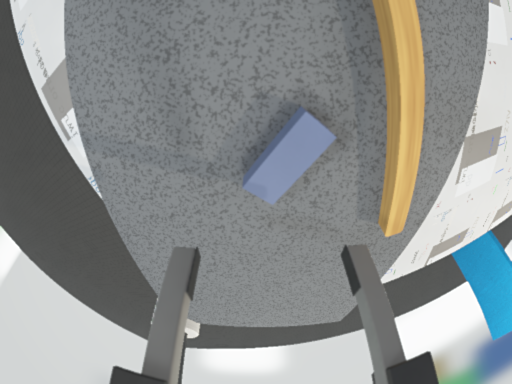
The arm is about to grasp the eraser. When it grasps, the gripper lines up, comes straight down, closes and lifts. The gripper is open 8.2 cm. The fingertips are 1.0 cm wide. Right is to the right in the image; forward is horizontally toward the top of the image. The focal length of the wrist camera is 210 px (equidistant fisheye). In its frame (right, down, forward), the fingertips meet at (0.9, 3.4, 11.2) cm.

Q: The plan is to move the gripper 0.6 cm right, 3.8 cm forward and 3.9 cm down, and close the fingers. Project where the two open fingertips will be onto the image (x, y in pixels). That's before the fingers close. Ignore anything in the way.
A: (211, 158) and (346, 160)

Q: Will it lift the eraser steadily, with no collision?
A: Yes.

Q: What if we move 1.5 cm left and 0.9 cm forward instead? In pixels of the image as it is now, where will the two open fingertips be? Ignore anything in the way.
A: (170, 240) and (321, 241)

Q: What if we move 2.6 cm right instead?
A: (245, 253) and (378, 246)
